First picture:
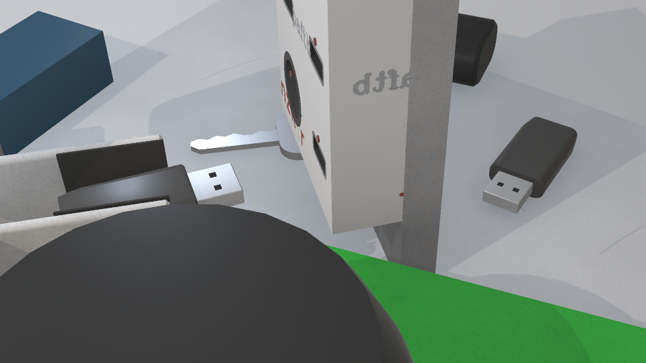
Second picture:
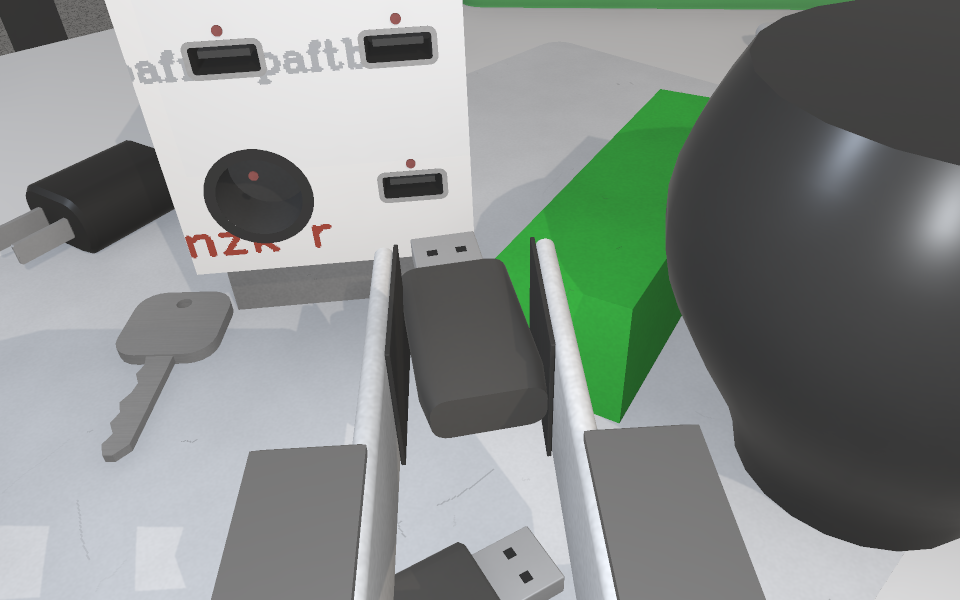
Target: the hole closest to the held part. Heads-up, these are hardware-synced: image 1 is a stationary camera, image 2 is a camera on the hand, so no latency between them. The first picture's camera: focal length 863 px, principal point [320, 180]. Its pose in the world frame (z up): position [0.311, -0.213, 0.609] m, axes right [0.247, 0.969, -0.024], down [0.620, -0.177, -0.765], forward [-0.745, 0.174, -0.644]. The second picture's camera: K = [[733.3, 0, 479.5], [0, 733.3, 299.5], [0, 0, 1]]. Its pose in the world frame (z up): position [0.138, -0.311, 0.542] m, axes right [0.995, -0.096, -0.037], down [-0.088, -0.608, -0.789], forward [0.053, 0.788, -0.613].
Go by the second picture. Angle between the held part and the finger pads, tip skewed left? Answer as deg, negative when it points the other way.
8.1
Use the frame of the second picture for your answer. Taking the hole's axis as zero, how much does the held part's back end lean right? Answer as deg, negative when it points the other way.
5.4
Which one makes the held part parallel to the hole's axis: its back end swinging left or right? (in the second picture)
Left
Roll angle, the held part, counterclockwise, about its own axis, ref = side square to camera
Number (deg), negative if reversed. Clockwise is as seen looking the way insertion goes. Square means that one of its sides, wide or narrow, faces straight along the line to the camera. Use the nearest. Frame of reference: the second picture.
-9.2
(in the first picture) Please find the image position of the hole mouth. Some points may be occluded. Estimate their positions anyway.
[319, 154]
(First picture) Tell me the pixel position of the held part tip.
[237, 182]
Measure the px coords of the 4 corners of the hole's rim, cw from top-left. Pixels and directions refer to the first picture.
[313, 133], [325, 161], [325, 176], [313, 148]
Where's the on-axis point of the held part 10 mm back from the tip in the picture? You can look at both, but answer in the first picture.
[199, 191]
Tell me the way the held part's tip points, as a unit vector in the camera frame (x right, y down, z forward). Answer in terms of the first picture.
[0.94, -0.24, 0.24]
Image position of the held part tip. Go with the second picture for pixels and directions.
[442, 244]
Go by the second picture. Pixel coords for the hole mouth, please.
[413, 185]
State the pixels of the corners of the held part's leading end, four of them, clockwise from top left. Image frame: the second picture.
[410, 238], [473, 230], [474, 250], [412, 258]
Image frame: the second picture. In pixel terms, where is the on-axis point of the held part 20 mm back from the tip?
[460, 308]
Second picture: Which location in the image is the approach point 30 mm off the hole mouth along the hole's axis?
[417, 266]
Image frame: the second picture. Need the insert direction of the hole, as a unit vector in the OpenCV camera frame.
[-0.10, -0.61, 0.79]
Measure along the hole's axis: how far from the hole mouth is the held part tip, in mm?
23.1 mm
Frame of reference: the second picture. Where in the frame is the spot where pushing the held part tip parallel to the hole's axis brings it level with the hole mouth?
[436, 185]
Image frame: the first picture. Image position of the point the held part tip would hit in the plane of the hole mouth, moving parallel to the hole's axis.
[324, 167]
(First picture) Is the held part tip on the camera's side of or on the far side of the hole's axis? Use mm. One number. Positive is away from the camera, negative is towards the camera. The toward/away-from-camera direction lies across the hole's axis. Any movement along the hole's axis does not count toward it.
-3.7
